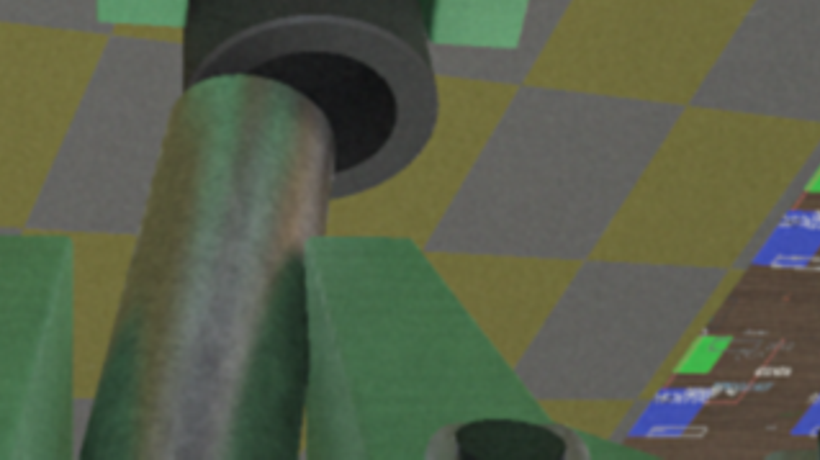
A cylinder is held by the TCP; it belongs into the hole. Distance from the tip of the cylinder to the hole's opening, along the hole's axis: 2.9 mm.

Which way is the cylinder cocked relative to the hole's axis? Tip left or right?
right

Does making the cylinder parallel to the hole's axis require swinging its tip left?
yes

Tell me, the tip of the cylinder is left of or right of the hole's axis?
left

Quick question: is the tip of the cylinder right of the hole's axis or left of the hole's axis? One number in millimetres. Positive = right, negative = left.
-5

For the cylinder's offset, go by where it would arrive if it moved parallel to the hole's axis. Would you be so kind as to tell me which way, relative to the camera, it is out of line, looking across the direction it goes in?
Toward the camera

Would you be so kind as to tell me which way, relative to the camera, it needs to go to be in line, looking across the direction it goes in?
Away from the camera

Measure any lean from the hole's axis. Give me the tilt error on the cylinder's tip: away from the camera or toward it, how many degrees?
Away from the camera, 2°

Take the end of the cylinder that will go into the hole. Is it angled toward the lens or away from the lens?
Away from the lens

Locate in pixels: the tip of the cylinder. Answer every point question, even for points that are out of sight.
(250, 140)

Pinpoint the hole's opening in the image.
(310, 115)

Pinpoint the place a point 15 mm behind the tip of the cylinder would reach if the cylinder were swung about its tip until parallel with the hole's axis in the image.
(258, 293)

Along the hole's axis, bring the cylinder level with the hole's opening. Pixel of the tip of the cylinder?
(248, 113)
